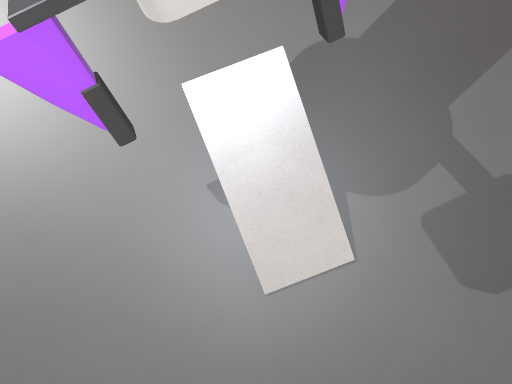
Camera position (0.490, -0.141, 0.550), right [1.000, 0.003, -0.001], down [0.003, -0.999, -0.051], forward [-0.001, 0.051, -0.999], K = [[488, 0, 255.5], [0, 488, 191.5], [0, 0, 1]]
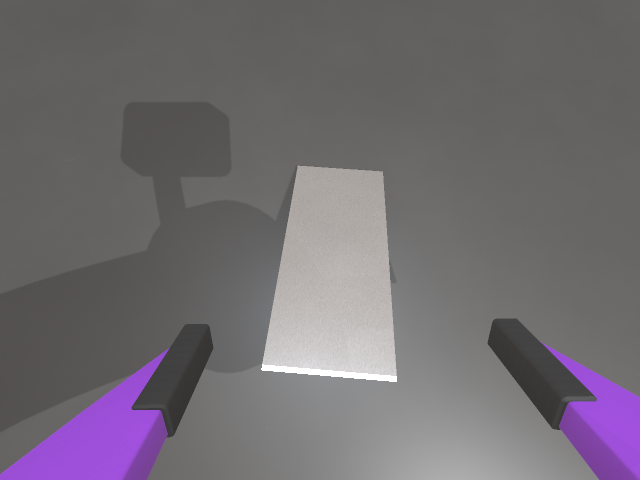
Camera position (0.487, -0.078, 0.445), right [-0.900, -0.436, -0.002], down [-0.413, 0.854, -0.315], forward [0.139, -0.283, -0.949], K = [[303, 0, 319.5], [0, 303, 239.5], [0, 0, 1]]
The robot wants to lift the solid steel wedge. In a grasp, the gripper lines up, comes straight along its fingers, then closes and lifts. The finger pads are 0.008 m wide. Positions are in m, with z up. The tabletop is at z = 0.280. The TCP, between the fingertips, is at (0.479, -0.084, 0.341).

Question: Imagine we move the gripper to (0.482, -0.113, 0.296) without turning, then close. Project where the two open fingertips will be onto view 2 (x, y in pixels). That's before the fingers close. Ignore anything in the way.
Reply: (267, 280) and (450, 277)

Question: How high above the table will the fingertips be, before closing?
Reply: 0.016 m

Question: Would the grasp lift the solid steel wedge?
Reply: Yes.

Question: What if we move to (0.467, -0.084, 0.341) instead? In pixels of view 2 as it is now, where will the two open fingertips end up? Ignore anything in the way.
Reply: (243, 353) and (525, 348)

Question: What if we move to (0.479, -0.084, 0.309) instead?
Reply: (237, 337) and (449, 333)
